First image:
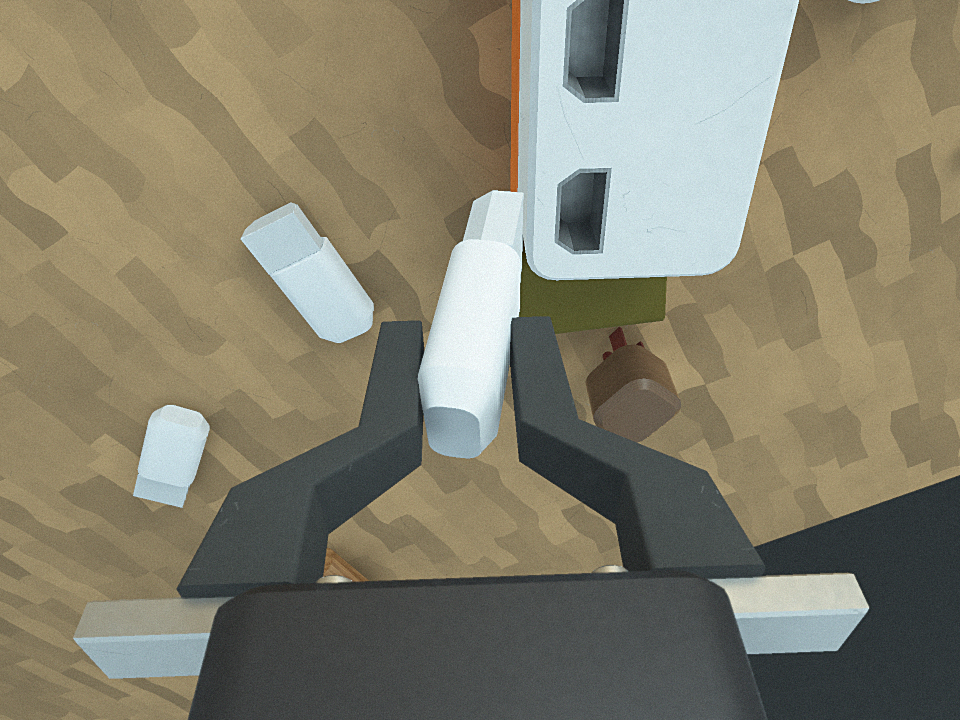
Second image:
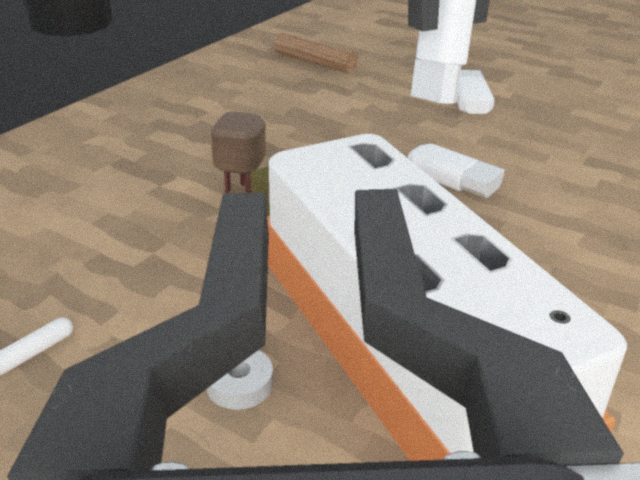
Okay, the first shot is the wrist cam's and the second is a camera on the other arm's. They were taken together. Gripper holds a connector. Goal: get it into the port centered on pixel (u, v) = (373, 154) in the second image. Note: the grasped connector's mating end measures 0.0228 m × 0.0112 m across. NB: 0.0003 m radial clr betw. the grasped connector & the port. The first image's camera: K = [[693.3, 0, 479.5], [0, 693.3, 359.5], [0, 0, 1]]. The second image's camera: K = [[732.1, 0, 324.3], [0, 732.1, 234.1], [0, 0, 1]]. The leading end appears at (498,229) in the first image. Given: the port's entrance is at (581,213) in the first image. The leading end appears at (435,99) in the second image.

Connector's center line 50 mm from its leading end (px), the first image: (459,406)
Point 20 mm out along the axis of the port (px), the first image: (592,249)
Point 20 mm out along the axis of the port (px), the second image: (375,115)
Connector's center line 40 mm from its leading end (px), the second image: (448,7)
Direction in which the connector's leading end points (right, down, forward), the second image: [-0.10, 0.95, 0.29]
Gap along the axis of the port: 28.0 mm
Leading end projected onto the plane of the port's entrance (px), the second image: (428,154)
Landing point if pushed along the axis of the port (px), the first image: (493,178)
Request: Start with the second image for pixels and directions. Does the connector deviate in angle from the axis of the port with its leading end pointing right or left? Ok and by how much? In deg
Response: Left, 2°
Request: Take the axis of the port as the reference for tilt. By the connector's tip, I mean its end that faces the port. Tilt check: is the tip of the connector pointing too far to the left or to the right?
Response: left
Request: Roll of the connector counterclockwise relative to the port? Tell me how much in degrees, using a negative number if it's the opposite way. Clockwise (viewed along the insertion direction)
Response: 0
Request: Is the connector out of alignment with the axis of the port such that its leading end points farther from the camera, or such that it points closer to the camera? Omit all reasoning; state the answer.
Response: Closer
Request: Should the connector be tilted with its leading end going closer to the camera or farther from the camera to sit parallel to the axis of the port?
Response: Farther
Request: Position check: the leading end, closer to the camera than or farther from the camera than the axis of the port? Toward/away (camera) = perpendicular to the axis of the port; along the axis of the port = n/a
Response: Farther
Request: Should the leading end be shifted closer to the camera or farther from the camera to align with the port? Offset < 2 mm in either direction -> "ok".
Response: Closer
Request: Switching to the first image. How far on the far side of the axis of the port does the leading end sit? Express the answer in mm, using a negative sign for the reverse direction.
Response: -16.0
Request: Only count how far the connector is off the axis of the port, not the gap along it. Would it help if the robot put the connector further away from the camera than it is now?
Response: Yes
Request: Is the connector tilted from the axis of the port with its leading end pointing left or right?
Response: Right
